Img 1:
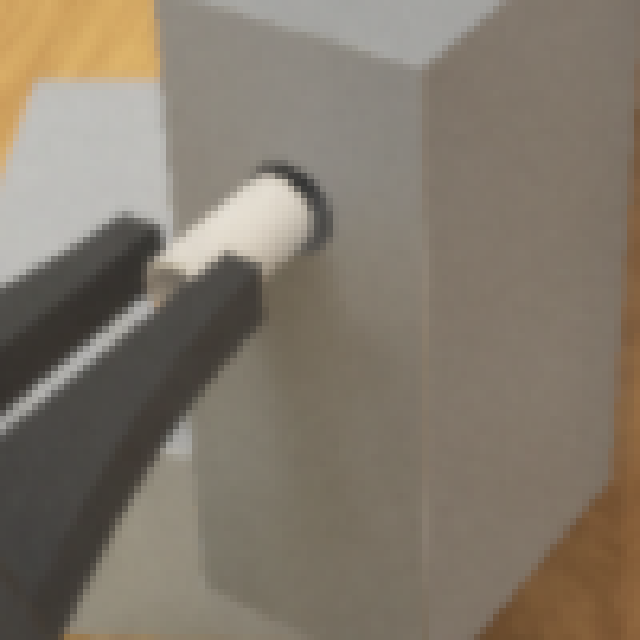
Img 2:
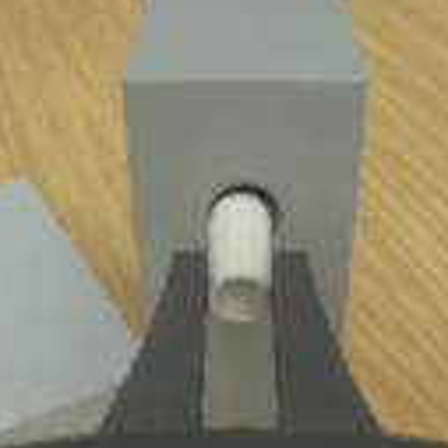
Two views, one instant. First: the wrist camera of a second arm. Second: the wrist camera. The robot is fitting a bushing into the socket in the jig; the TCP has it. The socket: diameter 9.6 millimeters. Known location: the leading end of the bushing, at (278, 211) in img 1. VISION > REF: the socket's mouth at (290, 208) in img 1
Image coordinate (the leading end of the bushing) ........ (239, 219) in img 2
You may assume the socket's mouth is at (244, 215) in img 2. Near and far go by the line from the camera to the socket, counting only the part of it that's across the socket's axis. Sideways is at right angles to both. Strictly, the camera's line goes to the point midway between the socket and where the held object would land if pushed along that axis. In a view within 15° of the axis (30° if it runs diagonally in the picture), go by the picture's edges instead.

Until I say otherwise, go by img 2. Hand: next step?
It's lined up and straight, so slide it straight in.
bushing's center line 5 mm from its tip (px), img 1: (246, 238)
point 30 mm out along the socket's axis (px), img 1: (86, 379)
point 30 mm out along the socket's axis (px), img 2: (245, 382)
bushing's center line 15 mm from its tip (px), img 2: (239, 294)
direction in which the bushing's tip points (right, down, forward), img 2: [0.00, -0.62, 0.79]
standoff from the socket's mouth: 1.1 mm
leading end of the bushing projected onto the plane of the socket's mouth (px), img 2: (239, 215)
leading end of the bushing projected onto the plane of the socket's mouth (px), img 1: (285, 206)
